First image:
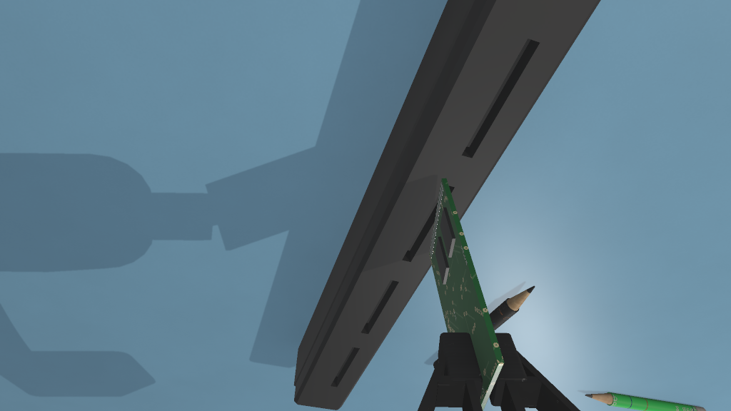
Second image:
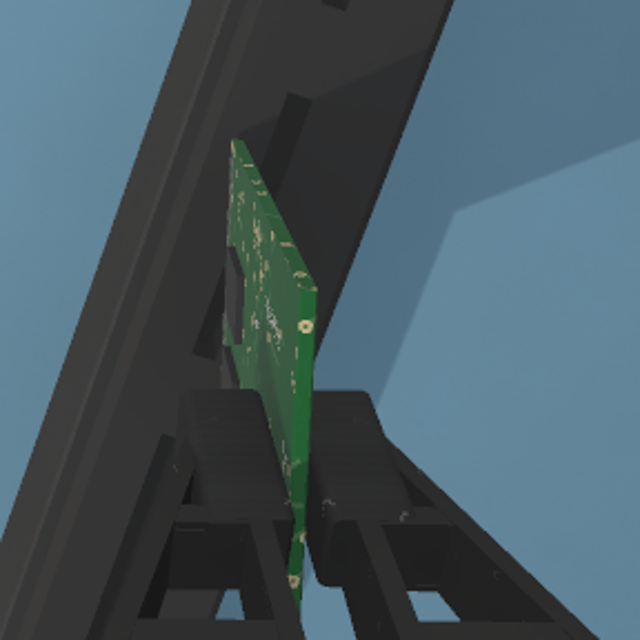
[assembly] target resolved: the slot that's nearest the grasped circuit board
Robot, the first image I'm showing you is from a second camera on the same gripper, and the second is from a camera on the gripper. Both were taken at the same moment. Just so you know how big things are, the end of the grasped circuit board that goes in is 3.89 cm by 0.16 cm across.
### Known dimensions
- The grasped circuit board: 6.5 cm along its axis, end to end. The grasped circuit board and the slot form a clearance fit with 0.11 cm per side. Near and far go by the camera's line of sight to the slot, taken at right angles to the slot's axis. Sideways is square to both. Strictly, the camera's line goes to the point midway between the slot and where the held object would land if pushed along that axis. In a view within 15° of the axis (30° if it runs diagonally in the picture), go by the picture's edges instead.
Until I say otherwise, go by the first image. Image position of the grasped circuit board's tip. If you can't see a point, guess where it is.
(436, 218)

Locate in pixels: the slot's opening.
(426, 226)

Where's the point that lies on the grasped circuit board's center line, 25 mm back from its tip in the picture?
(452, 275)

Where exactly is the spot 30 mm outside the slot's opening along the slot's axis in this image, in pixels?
(434, 292)

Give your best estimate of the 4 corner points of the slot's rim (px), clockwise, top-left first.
(444, 184), (454, 187), (410, 262), (401, 260)

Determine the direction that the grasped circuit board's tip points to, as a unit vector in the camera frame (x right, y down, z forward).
[-0.09, -0.70, 0.71]

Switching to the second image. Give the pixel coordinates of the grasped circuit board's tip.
(231, 272)

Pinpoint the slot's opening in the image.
(251, 228)

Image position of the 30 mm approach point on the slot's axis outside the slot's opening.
(302, 306)

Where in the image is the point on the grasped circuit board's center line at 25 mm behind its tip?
(250, 335)

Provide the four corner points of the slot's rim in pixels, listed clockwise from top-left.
(288, 91), (312, 99), (215, 361), (191, 353)

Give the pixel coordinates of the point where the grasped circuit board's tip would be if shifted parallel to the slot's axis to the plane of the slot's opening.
(228, 267)

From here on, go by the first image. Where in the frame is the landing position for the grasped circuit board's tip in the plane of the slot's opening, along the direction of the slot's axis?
(436, 214)

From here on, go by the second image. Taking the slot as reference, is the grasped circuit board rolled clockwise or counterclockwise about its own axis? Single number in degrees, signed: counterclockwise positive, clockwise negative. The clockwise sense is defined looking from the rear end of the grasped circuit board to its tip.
17.1

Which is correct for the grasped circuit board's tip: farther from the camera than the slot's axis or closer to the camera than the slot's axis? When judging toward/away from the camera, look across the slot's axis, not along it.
Farther

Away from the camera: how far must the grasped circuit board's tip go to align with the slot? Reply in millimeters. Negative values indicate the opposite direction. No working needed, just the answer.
-3.3

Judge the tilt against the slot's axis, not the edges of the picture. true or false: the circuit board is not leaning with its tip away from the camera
false

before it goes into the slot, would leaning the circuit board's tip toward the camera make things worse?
no

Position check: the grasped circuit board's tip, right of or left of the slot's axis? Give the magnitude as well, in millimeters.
5.7 mm left

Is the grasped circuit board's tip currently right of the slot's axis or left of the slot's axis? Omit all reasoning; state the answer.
Left

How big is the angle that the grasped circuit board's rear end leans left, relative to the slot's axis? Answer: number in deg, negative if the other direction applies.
3.7

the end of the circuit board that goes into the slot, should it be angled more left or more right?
left

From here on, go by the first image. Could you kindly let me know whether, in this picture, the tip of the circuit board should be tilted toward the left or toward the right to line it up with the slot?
The tip should be tilted toward the right.

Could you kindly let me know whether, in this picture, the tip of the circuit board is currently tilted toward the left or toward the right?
The tip is tilted toward the left.
